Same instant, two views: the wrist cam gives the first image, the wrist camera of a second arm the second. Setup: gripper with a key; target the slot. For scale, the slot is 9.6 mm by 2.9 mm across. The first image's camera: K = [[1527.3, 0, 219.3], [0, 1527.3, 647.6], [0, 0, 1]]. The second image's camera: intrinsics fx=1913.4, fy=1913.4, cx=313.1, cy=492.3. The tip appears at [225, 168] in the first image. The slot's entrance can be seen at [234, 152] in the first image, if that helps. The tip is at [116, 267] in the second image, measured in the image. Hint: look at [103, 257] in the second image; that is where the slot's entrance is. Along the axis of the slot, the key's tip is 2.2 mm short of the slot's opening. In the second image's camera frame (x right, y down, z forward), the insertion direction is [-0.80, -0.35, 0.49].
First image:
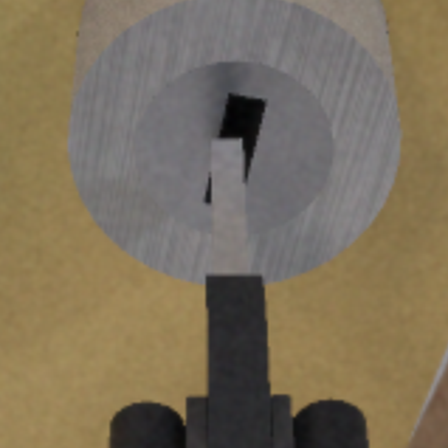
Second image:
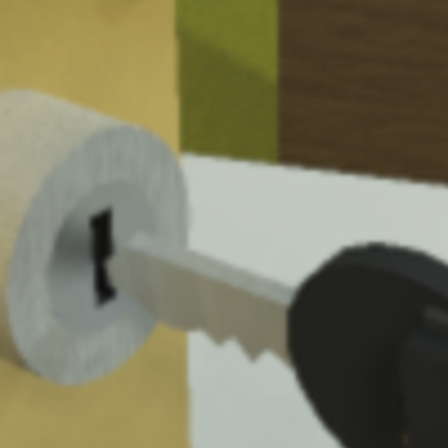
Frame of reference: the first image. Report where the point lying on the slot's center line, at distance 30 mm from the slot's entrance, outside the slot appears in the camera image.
[238, 428]
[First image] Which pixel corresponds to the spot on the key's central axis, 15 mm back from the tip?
[229, 298]
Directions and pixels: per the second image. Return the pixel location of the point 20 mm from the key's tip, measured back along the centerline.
[289, 333]
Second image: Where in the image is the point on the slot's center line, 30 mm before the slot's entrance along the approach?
[364, 359]
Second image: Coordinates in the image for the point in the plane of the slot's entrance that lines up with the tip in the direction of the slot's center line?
[98, 260]
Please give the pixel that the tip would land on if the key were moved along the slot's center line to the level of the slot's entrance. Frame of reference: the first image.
[225, 151]
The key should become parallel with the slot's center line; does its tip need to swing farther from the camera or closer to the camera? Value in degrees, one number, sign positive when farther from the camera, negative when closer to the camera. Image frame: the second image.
1
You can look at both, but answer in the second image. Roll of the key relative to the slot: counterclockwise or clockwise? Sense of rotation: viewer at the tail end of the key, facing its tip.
Counterclockwise
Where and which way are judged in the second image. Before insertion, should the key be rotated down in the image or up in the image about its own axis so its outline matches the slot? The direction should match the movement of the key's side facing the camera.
Up
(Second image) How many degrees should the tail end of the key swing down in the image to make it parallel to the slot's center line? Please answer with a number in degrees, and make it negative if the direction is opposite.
1
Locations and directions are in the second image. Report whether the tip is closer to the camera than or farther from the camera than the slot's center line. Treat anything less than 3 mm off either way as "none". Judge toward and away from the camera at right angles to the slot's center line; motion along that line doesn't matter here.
none
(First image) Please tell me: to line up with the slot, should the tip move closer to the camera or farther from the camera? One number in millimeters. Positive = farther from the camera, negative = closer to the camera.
0.1
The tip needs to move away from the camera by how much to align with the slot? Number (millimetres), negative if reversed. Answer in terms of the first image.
0.1
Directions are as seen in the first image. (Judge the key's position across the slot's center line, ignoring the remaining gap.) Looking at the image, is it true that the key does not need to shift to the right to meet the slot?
No
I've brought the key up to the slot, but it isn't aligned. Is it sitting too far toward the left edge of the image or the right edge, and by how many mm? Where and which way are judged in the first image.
The left edge, 0.7 mm
